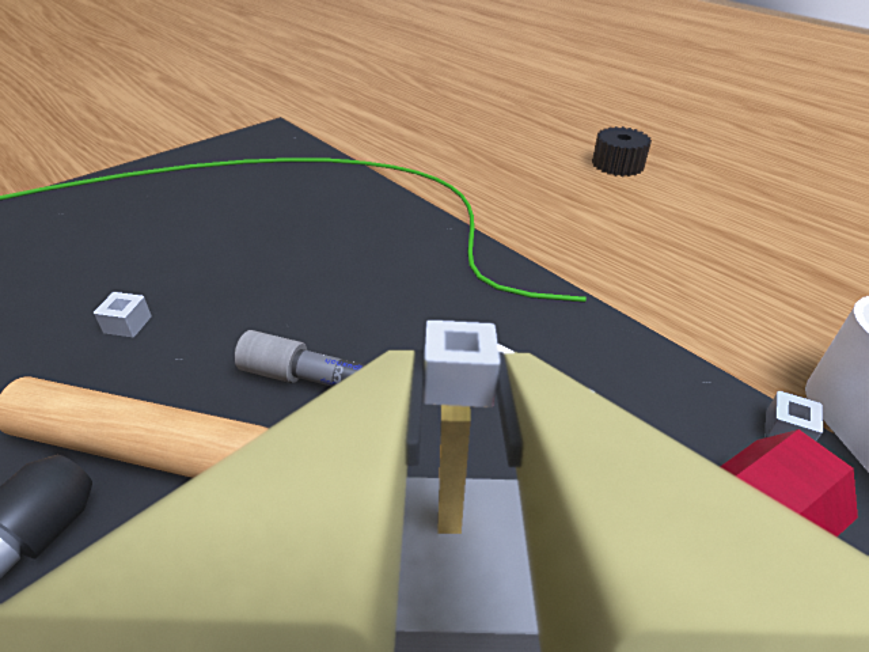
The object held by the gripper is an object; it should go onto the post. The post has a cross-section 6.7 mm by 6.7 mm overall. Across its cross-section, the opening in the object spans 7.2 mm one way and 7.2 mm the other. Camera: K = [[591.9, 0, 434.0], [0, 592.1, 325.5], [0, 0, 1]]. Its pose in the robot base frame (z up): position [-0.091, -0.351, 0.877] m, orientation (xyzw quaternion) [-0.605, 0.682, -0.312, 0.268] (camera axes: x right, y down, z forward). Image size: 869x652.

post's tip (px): (455, 409)
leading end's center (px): (457, 384)
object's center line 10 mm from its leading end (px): (461, 346)
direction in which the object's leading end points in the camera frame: [-0.06, 0.84, 0.55]
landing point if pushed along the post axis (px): (455, 419)
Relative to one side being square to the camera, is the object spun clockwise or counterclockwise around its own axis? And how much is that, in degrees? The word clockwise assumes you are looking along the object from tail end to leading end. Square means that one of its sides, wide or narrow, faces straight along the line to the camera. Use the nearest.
4.9 deg counterclockwise
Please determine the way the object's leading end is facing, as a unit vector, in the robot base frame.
[-0.14, 0.06, -0.99]
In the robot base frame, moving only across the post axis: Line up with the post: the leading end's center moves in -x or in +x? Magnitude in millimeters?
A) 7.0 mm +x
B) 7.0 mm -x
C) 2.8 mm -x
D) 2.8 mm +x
D
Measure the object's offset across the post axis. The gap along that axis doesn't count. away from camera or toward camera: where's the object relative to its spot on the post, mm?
toward camera, 2.8 mm
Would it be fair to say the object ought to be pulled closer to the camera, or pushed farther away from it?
pushed
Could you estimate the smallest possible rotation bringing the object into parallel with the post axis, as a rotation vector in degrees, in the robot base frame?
[-4, -8, 0]
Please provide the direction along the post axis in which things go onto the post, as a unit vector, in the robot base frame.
[0.00, 0.00, -1.00]
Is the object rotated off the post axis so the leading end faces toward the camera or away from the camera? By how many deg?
8.4 deg toward
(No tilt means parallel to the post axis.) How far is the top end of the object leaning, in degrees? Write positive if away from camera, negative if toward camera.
+8.4°
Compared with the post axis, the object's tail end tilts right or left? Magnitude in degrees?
2.1 deg right
